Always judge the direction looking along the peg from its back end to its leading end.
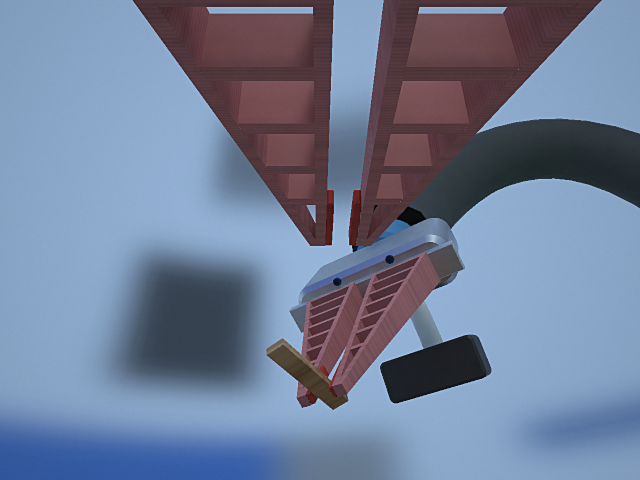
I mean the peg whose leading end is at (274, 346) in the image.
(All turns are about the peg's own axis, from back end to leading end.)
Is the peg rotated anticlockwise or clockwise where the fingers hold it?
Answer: Clockwise
